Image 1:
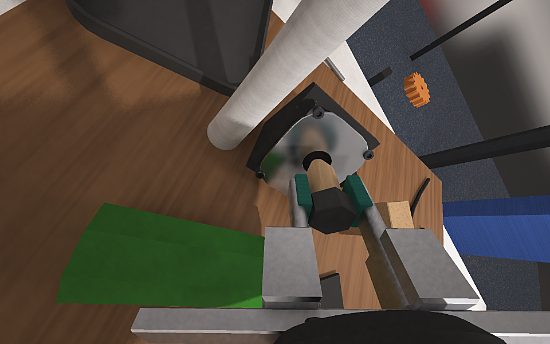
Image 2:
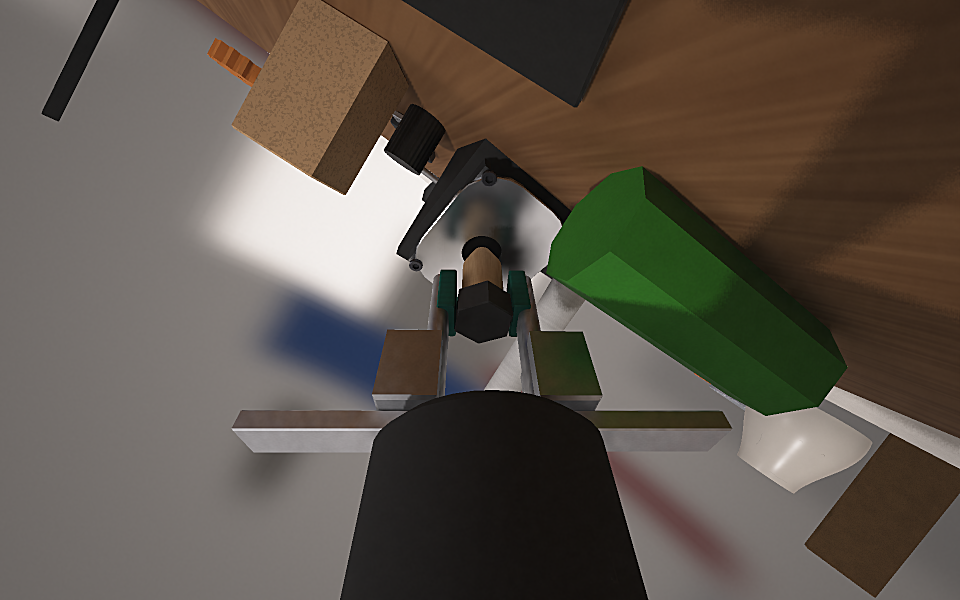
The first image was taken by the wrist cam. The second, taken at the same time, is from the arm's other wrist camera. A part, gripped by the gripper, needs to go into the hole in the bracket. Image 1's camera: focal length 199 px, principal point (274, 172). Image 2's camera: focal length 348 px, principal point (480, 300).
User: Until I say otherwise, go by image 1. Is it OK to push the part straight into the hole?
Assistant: Yes. It's lined up and straight, so push it straight in.
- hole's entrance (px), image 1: (317, 162)
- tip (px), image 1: (317, 164)
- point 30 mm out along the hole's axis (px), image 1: (326, 197)
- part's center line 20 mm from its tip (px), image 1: (323, 186)
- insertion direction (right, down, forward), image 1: [0.00, -0.63, 0.78]
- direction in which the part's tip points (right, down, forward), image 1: [-0.01, -0.64, 0.77]
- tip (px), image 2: (481, 254)
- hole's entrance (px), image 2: (481, 253)
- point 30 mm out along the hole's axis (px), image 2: (482, 297)
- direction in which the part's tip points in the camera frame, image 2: [-0.01, -0.68, 0.74]
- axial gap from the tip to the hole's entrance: 1 mm
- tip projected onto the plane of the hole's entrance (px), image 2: (481, 253)
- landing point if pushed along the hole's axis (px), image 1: (316, 163)
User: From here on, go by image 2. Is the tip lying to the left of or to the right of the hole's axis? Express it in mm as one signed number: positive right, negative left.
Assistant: 0
